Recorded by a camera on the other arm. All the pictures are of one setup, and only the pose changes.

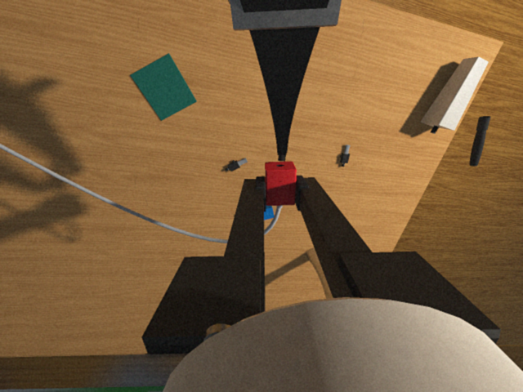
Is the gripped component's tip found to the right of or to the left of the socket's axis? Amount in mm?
1 mm right
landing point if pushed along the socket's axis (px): (281, 164)
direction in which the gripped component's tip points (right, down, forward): [-0.08, 0.93, 0.36]
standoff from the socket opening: 3 mm

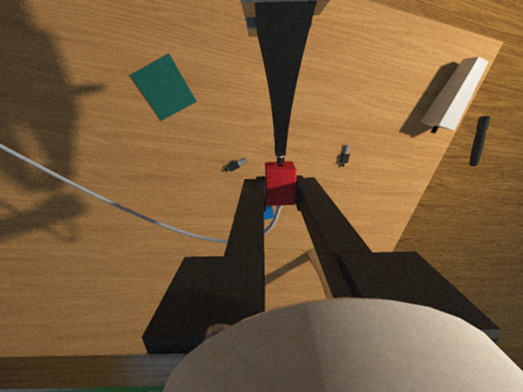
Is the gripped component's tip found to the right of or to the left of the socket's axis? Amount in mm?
0 mm
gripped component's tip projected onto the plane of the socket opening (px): (279, 165)
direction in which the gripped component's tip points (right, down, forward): [0.02, 0.90, 0.43]
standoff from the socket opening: 1 mm

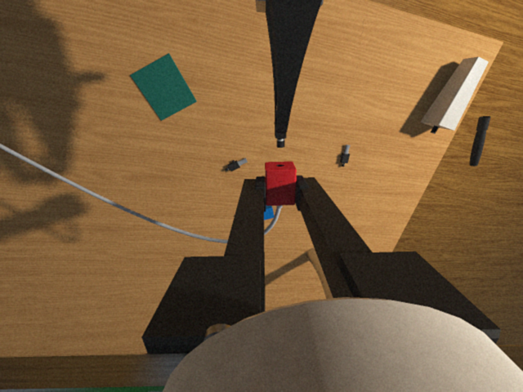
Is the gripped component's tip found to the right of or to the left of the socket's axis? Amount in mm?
0 mm
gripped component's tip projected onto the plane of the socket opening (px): (279, 165)
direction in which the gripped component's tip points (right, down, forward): [0.03, 0.90, 0.43]
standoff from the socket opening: 12 mm

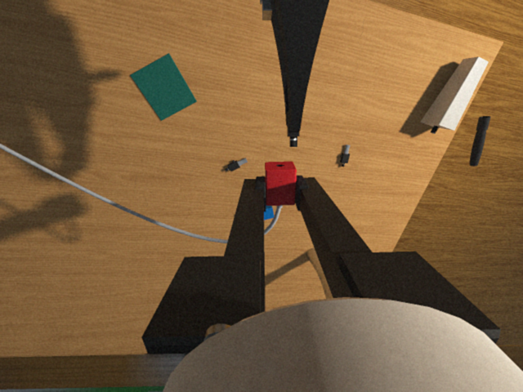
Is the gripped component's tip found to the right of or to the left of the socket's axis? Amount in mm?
8 mm right
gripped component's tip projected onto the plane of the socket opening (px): (292, 163)
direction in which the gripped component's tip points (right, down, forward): [0.03, 0.96, 0.27]
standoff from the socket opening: 11 mm

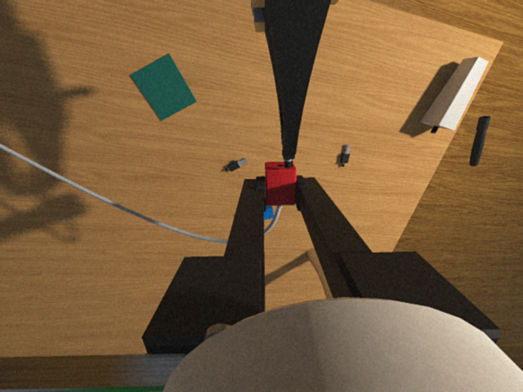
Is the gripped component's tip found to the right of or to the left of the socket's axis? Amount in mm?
5 mm right
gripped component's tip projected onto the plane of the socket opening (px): (287, 170)
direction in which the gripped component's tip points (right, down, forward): [0.02, 0.89, 0.45]
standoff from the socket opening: 2 mm

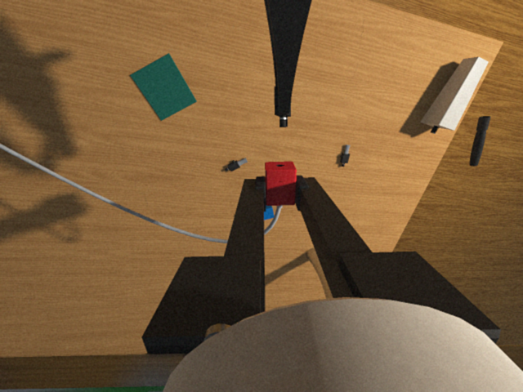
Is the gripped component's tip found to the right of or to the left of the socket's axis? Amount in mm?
2 mm right
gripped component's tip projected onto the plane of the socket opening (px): (282, 165)
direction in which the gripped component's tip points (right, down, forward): [0.02, 0.98, 0.18]
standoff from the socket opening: 24 mm

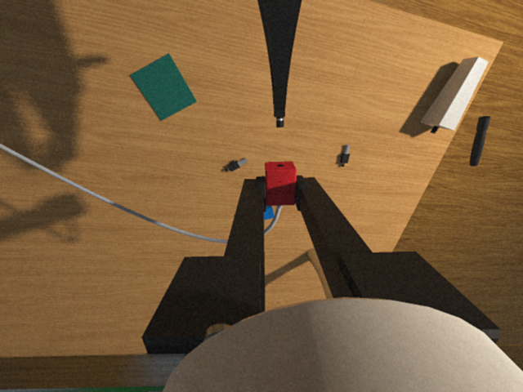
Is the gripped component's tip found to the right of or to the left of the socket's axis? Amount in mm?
0 mm
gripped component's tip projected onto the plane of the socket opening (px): (279, 162)
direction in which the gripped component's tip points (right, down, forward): [0.06, 0.90, 0.42]
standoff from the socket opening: 23 mm

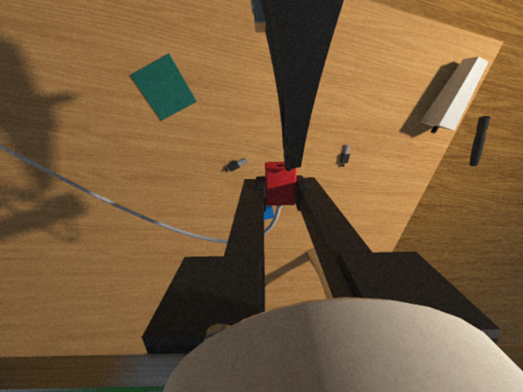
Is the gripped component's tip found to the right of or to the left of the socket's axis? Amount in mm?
5 mm right
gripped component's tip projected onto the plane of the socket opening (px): (288, 171)
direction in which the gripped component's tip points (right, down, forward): [0.01, 0.54, 0.84]
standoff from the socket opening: 2 mm
